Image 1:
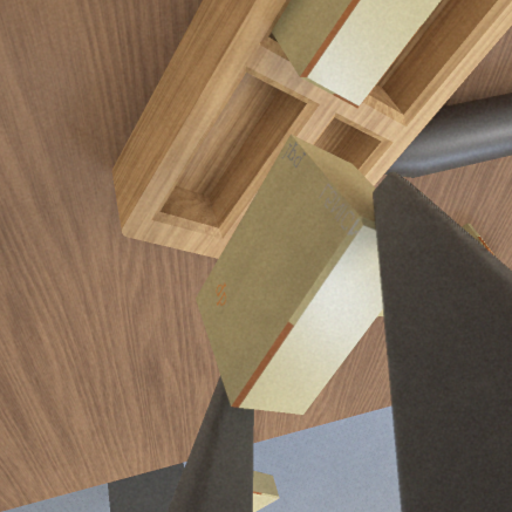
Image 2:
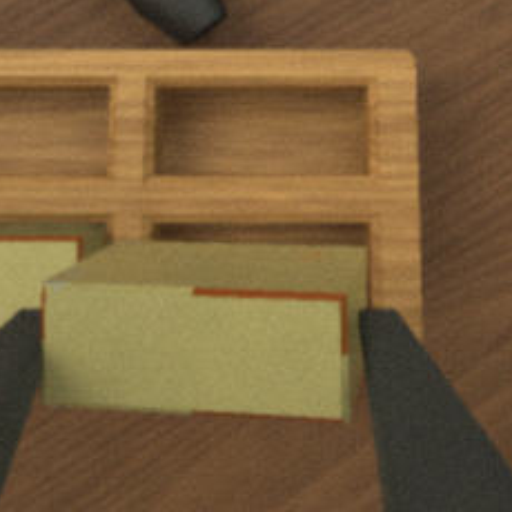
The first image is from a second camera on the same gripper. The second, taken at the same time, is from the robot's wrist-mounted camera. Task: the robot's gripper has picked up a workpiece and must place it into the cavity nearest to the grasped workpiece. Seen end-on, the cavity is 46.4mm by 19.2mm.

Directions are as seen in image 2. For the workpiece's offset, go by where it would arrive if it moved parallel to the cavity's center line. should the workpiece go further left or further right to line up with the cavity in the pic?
further right
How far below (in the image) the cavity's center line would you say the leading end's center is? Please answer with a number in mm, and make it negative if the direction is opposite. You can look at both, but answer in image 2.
-0.2
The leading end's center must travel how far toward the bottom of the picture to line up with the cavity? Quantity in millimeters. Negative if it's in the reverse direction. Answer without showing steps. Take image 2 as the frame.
0.2
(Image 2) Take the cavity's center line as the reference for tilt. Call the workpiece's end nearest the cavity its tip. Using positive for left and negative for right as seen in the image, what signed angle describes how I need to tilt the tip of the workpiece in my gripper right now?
10°
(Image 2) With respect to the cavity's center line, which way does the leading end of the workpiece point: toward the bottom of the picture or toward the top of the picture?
up
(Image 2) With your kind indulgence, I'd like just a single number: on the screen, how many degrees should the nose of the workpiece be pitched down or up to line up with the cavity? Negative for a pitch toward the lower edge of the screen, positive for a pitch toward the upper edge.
-5°
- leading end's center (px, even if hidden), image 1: (270, 230)
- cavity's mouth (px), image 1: (232, 164)
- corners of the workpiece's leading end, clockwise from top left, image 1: (290, 138), (345, 164), (254, 307), (200, 293)
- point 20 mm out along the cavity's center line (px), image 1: (252, 213)
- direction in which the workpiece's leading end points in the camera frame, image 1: [-0.36, -0.57, 0.74]
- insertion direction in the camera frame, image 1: [-0.32, -0.72, 0.62]
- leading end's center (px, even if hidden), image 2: (240, 292)
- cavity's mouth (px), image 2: (261, 270)
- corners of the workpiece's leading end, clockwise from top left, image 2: (125, 244), (360, 251), (361, 342), (125, 332)
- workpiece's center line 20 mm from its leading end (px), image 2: (213, 323)
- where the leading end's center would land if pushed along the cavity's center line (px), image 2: (245, 269)
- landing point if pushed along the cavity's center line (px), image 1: (239, 155)
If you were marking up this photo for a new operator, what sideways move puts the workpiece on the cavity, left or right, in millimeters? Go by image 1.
Left, 2.6 mm
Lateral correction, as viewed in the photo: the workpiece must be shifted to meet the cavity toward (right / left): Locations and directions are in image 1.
Left
